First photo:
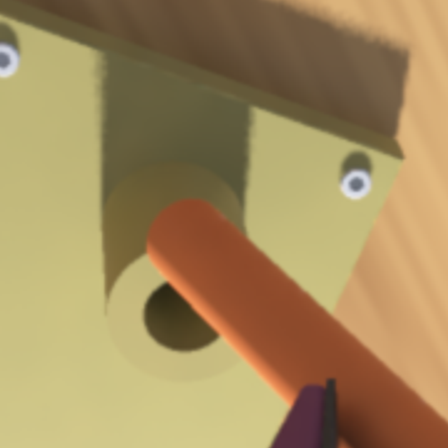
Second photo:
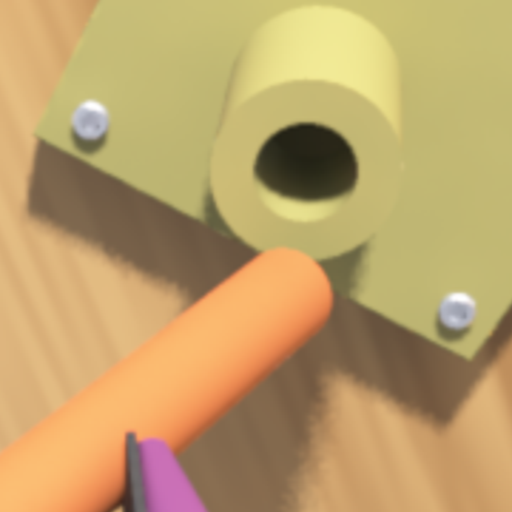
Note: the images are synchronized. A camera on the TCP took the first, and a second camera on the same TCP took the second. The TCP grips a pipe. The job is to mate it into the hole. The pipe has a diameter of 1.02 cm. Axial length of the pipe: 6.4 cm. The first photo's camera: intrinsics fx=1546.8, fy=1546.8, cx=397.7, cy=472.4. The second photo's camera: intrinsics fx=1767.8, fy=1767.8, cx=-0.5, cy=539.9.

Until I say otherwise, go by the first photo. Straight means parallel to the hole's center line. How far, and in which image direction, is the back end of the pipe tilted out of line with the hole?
20.9° to the right
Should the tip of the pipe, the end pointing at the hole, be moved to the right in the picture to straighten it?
Yes
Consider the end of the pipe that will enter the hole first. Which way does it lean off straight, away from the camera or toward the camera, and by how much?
Toward the camera, 3.4°
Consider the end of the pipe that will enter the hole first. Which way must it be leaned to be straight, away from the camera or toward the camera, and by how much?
Away from the camera, 3.4°
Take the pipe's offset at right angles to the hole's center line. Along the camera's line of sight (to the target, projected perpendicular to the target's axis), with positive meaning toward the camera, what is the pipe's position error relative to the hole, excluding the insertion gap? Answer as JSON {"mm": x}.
{"mm": 12.4}
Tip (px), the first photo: (185, 237)
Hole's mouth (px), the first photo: (186, 315)
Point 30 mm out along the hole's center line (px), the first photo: (204, 445)
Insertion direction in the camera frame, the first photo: [-0.18, -0.57, 0.80]
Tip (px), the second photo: (286, 295)
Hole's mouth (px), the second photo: (305, 172)
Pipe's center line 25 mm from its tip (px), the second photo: (181, 382)
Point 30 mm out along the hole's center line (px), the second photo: (292, 294)
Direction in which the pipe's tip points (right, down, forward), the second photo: [0.52, -0.44, 0.73]
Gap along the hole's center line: 3.4 mm
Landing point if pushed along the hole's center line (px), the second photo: (288, 281)
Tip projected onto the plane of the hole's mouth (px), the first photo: (183, 225)
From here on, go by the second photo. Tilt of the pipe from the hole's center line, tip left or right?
Right
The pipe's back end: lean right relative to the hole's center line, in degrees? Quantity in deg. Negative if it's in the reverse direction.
-21.1
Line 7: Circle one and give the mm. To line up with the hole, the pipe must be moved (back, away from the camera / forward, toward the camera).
Forward, toward the camera, 12.5 mm
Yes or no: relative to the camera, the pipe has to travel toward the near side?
Yes
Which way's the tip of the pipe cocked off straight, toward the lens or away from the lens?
Away
